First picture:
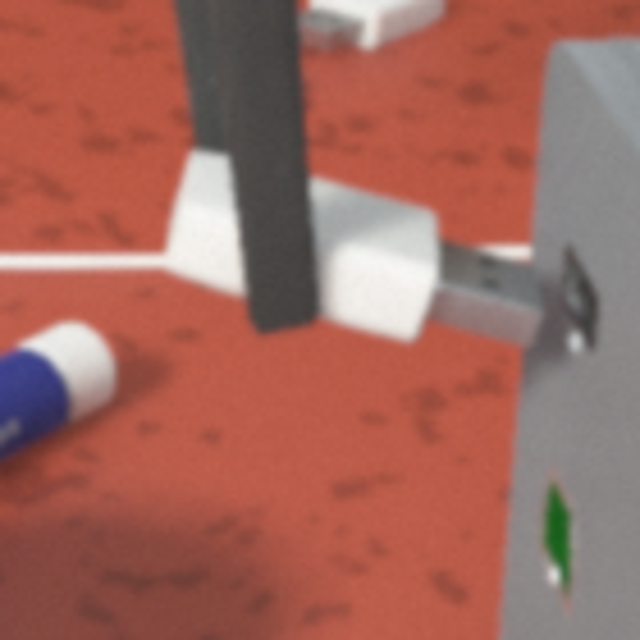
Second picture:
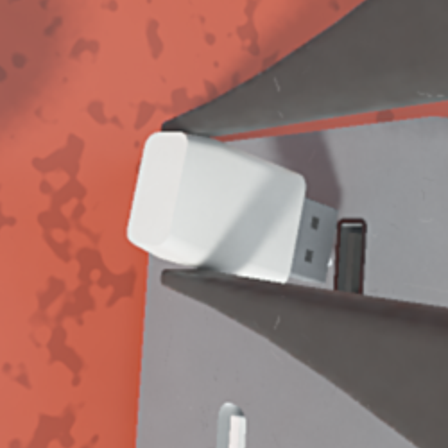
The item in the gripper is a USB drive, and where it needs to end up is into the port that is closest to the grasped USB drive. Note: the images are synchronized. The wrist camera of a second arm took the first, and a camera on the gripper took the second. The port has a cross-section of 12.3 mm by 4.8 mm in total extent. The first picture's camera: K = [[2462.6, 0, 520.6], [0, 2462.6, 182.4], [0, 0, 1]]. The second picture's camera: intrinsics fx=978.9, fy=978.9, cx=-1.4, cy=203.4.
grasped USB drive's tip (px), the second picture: x=321, y=246
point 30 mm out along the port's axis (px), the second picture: x=190, y=249
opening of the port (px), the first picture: x=580, y=297
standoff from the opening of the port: 4 mm
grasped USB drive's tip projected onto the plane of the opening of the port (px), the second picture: x=341, y=247
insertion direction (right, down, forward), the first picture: [0.97, -0.02, 0.23]

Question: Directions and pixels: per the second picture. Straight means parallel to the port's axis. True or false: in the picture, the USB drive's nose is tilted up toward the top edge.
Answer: False
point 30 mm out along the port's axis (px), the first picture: x=294, y=305

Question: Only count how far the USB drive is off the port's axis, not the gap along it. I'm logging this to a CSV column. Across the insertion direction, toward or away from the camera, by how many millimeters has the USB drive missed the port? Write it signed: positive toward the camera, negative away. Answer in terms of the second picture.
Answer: -2
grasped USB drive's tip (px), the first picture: x=534, y=306
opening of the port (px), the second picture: x=349, y=262
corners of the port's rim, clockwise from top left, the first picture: x=568, y=252, x=596, y=302, x=592, y=344, x=564, y=293

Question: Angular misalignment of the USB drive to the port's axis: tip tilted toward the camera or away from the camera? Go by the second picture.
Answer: away
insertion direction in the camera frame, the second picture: [0.92, 0.09, 0.38]
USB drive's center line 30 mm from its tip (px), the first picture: x=259, y=230
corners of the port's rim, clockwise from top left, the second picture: x=341, y=224, x=362, y=224, x=358, y=302, x=336, y=299
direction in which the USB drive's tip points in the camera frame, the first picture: [0.95, 0.27, 0.18]
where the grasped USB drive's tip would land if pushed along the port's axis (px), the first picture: x=573, y=305

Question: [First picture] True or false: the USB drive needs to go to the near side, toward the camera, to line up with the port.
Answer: True

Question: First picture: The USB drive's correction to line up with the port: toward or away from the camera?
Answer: Toward
